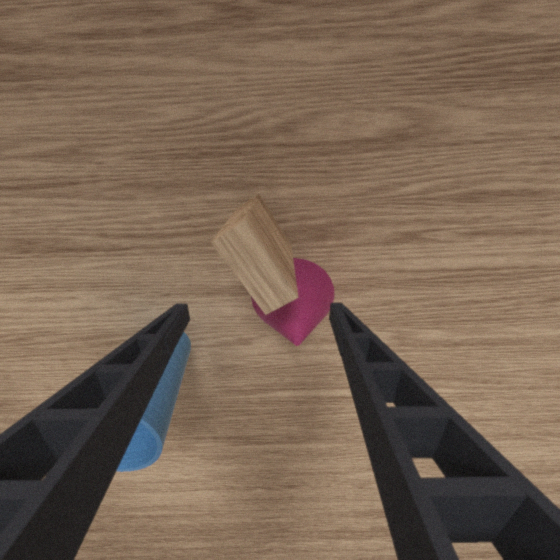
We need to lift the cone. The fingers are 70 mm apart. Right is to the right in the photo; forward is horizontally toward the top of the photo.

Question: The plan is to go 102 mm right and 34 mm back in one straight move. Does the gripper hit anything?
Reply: No
